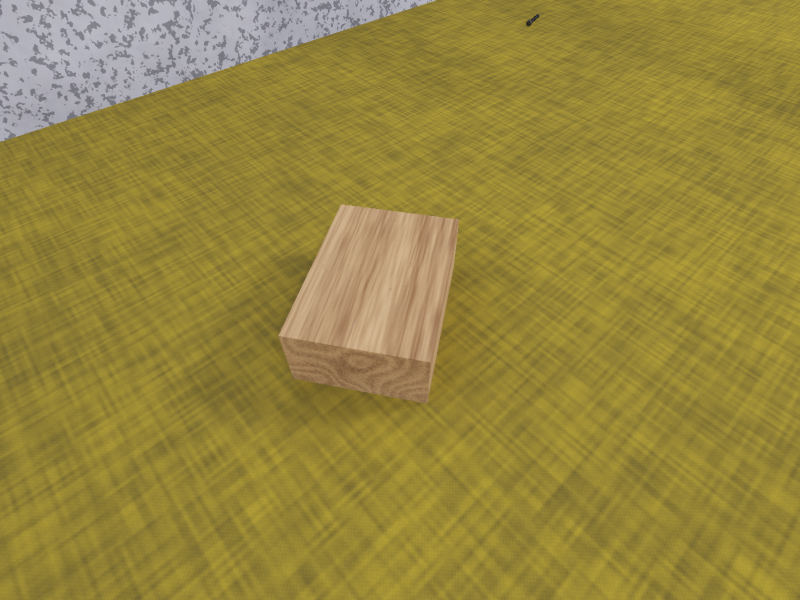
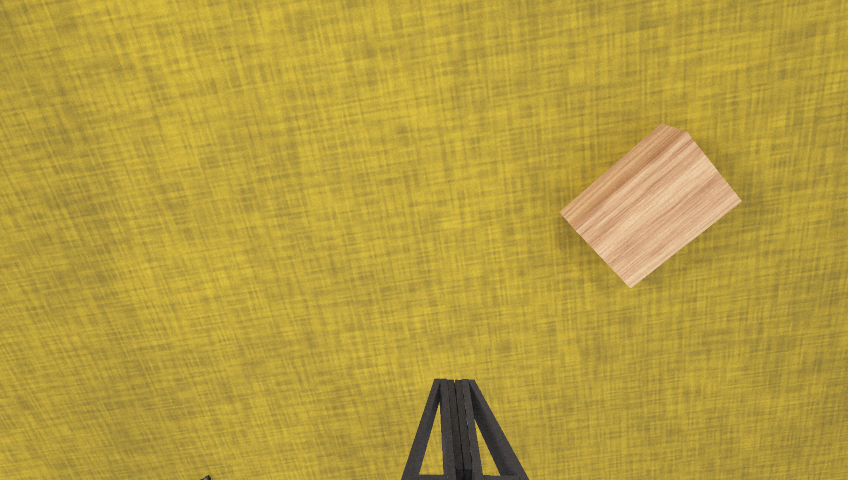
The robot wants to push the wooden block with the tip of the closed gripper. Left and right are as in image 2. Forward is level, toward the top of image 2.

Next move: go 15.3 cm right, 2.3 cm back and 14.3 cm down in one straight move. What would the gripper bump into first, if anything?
Nothing
